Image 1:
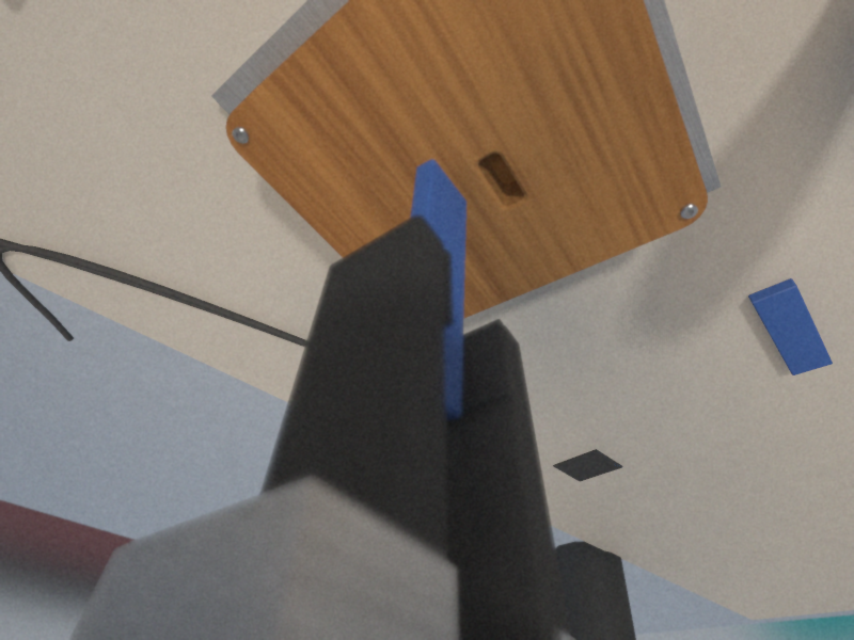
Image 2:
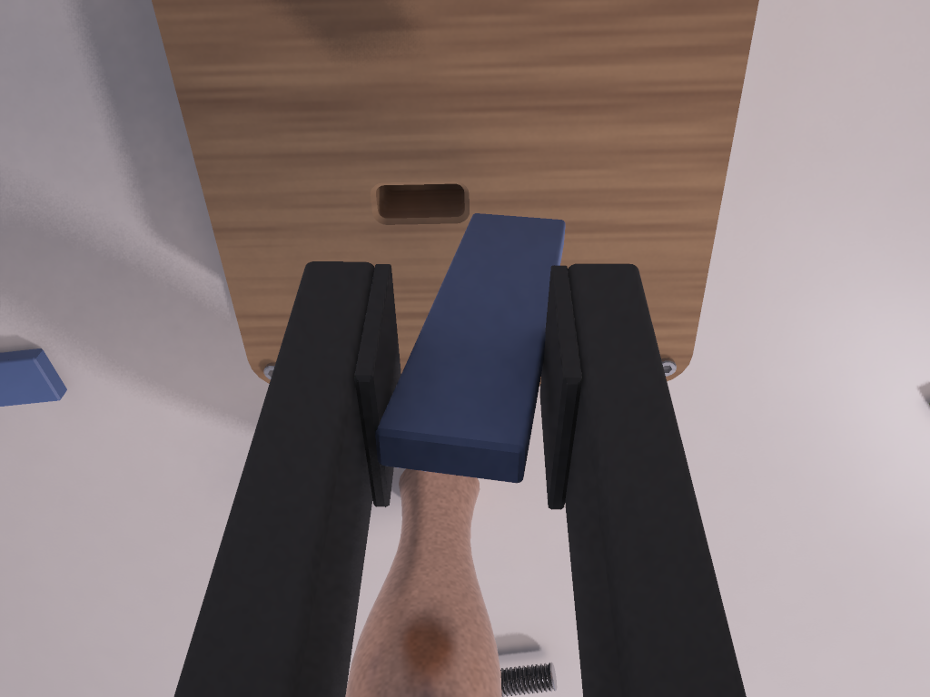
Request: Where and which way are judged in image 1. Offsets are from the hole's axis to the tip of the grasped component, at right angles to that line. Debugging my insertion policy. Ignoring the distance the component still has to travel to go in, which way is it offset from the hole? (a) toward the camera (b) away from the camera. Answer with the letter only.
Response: a
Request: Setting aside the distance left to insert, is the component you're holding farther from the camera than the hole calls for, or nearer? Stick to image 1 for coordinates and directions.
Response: Nearer
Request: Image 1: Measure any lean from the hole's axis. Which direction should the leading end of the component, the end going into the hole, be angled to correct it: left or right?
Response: right
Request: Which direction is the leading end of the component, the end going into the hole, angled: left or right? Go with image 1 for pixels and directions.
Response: left
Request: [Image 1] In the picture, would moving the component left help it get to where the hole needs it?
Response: No
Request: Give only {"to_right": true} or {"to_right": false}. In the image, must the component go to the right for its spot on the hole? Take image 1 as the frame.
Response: {"to_right": true}
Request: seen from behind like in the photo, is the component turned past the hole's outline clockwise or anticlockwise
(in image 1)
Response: clockwise
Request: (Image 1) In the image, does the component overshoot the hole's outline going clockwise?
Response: Yes.
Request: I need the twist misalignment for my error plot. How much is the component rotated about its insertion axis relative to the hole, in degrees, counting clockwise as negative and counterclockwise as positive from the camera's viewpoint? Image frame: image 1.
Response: -2°
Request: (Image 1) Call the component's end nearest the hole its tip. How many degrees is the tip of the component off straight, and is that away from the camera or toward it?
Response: 10°, toward the camera
